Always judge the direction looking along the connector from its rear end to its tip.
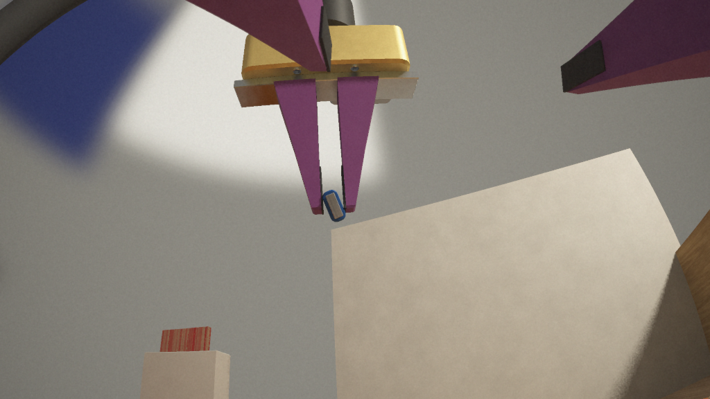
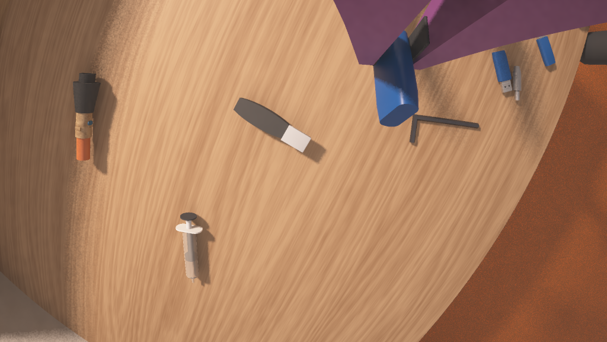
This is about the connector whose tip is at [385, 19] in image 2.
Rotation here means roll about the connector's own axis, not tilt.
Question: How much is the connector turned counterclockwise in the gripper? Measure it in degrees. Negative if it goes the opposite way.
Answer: -18.9
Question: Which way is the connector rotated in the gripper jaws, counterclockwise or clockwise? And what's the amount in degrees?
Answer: 18.9 degrees clockwise
